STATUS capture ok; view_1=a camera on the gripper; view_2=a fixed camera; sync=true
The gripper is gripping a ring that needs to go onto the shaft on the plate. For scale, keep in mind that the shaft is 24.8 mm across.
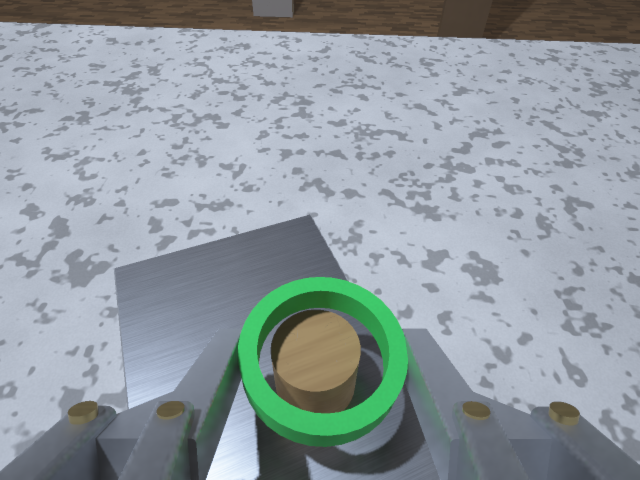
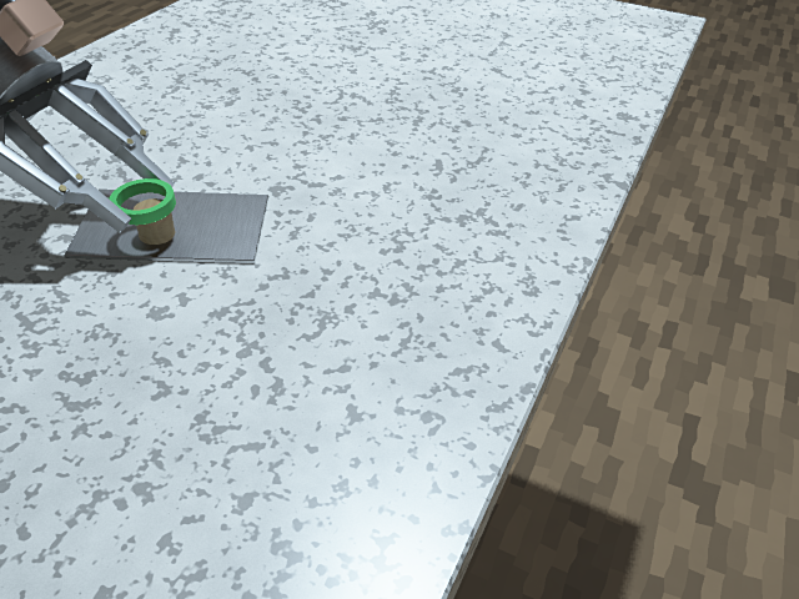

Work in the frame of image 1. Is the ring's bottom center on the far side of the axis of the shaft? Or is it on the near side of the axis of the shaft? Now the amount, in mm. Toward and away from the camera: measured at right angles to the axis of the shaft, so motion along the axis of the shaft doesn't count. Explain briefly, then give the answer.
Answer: Image 1: bottom at (321, 361), shaft at (315, 347)
Image 2: bottom at (144, 206), shaft at (152, 208)
Let g be the gap along the axis, d the offset away from image 1's camera, and s the offset to the right in image 1
s ≈ 1.7 mm
In image 1 it looks -3.5 mm out along the axis: 0.48 g + 0.88 d - 0.01 s = -3.5
In image 2 it looks 2.1 mm out along the axis: 0.84 g - 0.37 d - 0.41 s = 2.1
Solving: g = 1.3 mm, d = -4.7 mm
Final answer: 4.7 mm to the near side
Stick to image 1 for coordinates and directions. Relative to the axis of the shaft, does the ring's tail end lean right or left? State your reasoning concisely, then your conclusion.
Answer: Bottom at (321, 361)
10 mm back along its center line: (323, 343)
If it were straight, that would be at (322, 342)
The difference has a component of 1.7 px right
At about 4.04 px/mm, that's 1.7 / 4.04 = 0.4 mm
Its tail end leans asin(0.4 / 10) = 2° that way, so its bottom points left
Final answer: right
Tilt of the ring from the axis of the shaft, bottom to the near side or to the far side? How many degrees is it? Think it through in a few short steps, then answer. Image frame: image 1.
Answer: If it were straight, the ring would be seen about 27° from end-on
It's seen about 25° from end-on
Its tail end leans 27 - 25 = 2° to the near side, so its bottom points to the far side
Final answer: 2 degrees to the far side
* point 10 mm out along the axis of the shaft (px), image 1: (315, 328)
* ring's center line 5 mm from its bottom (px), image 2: (142, 200)
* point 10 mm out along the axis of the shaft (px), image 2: (149, 196)
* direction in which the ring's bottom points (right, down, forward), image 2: [0.00, 0.74, 0.67]
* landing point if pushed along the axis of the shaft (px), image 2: (144, 208)
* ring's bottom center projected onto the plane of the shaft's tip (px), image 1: (321, 363)
